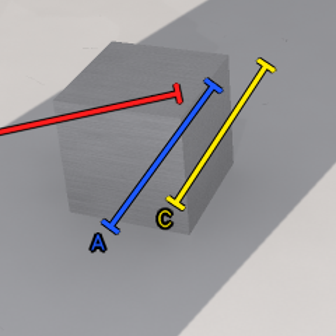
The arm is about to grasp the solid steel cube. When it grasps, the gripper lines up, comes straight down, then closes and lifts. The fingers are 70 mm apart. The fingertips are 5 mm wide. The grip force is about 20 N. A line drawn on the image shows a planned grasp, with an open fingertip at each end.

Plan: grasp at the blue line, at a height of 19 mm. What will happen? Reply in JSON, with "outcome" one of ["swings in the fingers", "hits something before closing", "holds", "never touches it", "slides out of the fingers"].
{"outcome": "holds"}
